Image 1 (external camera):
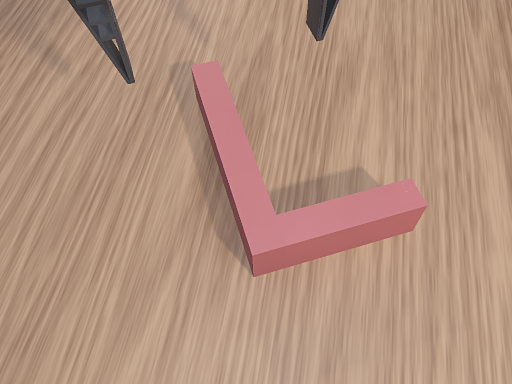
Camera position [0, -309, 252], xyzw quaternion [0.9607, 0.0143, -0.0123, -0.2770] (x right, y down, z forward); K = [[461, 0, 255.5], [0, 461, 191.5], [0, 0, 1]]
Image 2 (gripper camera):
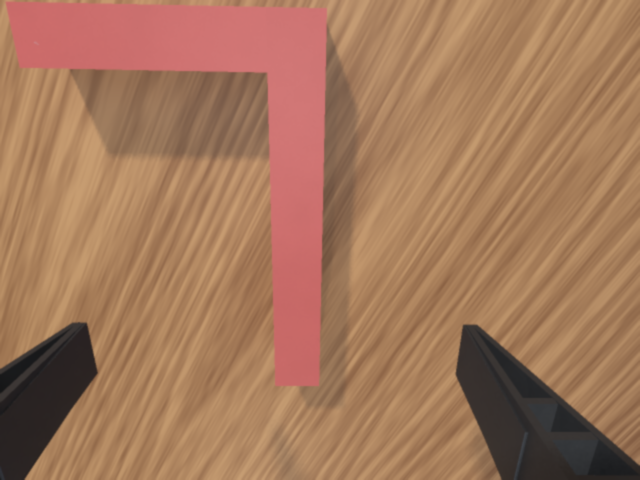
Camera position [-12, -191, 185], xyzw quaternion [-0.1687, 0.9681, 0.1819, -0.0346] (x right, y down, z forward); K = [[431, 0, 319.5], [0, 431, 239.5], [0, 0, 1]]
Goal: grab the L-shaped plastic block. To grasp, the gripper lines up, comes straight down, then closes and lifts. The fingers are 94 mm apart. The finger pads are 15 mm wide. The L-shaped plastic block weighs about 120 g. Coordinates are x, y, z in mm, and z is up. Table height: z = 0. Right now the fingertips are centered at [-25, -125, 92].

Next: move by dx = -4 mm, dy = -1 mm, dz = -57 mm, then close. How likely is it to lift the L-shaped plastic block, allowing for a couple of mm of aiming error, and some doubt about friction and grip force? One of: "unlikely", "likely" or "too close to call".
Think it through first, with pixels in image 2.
Open fingertips: [176, 259] and [422, 261]
Their height above the table: 34 mm
Way in: clear.
Between the pads: nothing. They close 4 mm short of it.
Answer: unlikely
